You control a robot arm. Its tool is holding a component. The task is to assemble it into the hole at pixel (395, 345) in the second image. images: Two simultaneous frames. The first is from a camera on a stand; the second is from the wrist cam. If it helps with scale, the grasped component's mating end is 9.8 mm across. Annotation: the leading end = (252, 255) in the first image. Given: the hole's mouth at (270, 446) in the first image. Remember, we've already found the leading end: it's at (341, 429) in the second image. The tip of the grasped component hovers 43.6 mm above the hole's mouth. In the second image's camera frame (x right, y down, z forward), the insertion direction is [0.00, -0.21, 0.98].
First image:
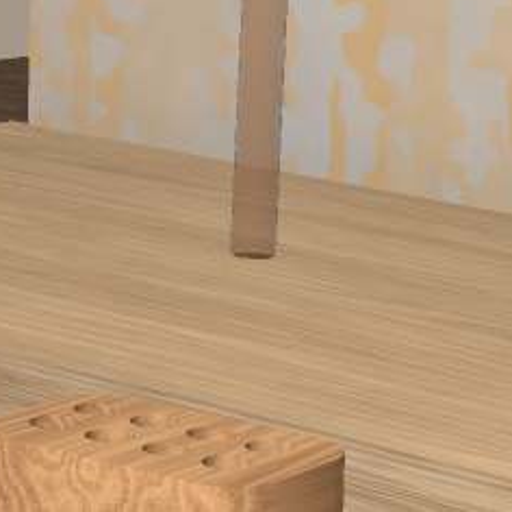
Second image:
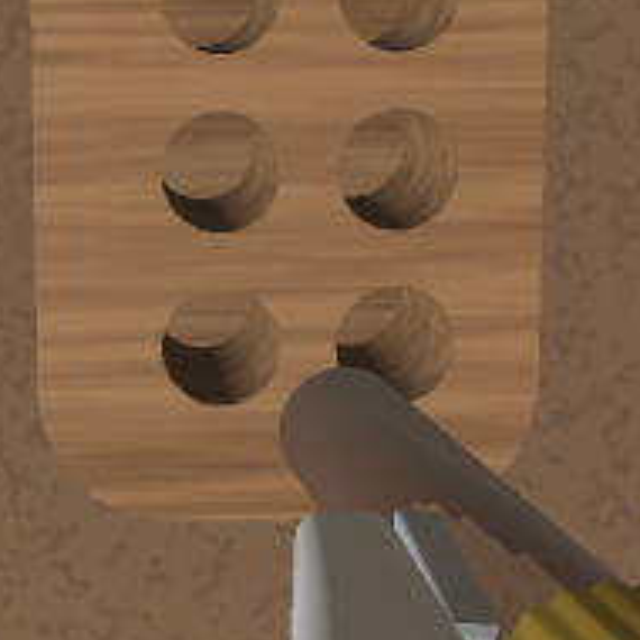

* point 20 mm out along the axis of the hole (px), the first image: (272, 356)
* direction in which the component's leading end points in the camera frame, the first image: [-0.04, 1.00, 0.05]
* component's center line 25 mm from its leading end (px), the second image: (396, 487)
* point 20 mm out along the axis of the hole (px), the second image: (422, 375)
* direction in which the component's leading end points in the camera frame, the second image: [-0.05, -0.21, 0.98]
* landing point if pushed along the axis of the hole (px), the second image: (296, 352)
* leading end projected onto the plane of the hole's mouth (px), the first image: (248, 455)
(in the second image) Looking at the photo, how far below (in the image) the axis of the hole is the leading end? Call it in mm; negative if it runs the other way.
0.7
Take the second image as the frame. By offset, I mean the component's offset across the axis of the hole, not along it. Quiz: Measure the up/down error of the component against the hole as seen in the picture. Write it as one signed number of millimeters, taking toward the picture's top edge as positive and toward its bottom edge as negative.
-0.7 mm
